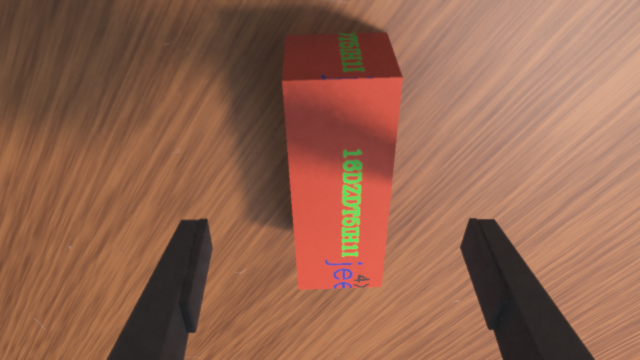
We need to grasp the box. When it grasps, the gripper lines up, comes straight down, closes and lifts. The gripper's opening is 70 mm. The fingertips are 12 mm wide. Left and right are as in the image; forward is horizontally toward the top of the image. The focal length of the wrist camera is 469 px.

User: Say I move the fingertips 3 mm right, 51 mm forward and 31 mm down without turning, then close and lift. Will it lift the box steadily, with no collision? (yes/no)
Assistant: no

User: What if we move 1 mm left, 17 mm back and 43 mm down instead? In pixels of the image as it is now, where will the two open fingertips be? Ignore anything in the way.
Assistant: [232, 180] and [422, 181]

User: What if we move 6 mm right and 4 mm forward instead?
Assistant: [230, 222] and [487, 221]

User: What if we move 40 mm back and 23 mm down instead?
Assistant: [236, 263] and [426, 262]

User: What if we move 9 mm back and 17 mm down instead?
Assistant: [223, 213] and [443, 213]

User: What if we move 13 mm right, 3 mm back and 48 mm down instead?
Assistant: [268, 140] and [462, 141]
